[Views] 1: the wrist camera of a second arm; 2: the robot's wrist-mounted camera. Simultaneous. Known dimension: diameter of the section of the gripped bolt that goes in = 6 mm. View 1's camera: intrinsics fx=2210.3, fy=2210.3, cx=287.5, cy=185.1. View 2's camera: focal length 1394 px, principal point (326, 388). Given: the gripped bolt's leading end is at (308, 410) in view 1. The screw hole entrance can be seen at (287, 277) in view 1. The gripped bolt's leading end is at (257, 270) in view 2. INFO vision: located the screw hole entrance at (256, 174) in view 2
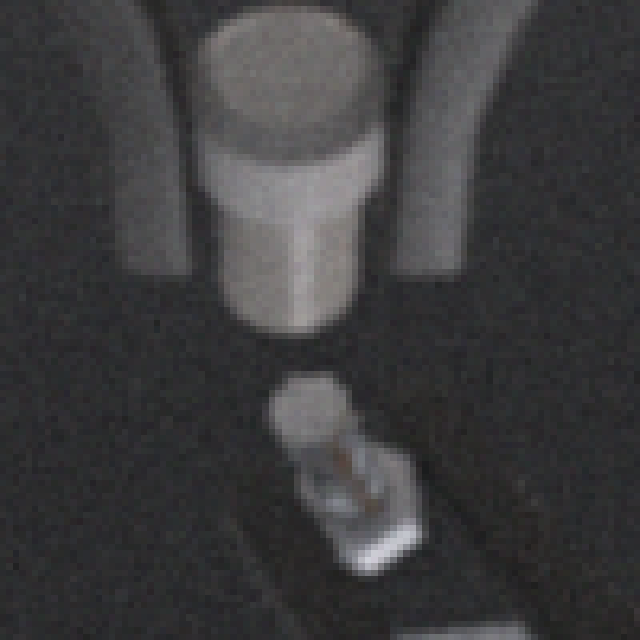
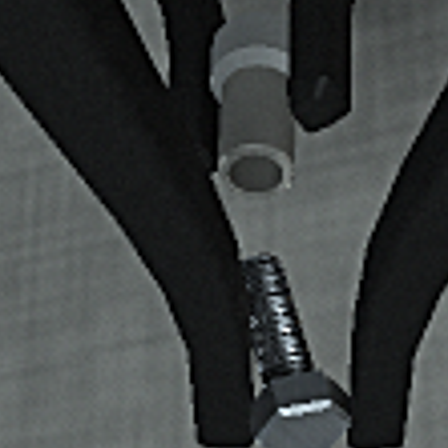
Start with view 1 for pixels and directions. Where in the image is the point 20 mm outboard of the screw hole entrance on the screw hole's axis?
(287, 413)
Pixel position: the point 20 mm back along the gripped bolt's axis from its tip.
(359, 500)
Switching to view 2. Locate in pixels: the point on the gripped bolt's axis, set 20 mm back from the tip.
(298, 409)
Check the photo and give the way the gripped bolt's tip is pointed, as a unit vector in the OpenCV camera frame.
[-0.24, -0.78, 0.57]
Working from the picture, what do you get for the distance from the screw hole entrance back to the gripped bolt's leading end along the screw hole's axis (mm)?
16.9 mm
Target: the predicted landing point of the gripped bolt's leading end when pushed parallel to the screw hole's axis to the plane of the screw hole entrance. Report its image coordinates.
(261, 162)
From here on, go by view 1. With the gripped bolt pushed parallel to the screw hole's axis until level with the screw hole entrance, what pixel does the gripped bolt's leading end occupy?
(310, 294)
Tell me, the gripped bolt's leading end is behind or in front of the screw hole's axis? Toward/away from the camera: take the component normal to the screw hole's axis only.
in front
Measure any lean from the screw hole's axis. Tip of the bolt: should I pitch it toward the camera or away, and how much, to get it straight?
Away, 6°
